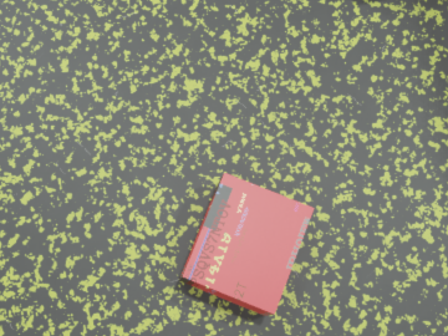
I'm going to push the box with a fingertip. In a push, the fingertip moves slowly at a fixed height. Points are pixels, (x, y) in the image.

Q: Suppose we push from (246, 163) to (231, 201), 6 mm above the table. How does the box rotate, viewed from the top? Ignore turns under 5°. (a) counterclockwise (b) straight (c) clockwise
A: a
